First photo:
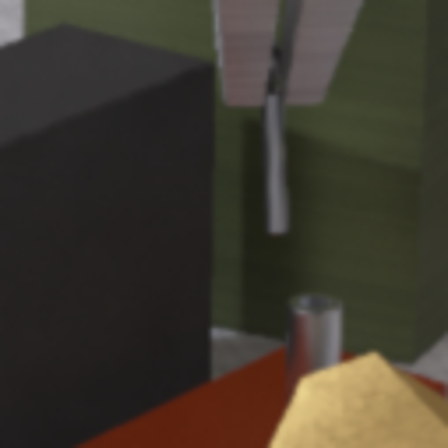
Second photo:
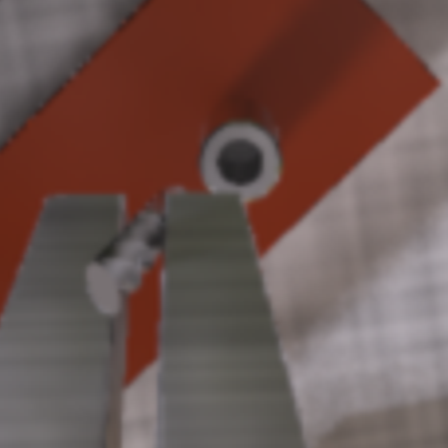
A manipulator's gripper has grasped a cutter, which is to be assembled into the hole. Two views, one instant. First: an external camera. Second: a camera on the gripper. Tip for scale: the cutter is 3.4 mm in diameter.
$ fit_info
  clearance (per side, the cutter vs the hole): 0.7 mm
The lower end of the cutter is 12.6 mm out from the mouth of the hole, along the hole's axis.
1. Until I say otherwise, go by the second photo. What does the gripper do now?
Swing the cutter's rear end 3° to the right and 6° toward the bottom of the picture, pivoting on its leading end. Shift the cutter 6.4 mm to the right and 1.6 mm toward the top of the picture. Then push it straight in.
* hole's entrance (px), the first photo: (314, 302)
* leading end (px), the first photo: (277, 231)
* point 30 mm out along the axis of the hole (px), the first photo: (319, 120)
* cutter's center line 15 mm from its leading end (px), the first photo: (273, 137)
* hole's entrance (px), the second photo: (240, 162)
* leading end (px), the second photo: (173, 203)
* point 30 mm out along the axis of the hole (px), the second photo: (243, 228)
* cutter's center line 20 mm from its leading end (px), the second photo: (152, 229)
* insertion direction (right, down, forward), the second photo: [-0.04, -0.25, 0.97]
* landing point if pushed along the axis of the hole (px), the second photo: (177, 178)
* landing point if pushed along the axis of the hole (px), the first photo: (275, 307)
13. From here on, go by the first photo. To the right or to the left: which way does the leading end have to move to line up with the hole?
right
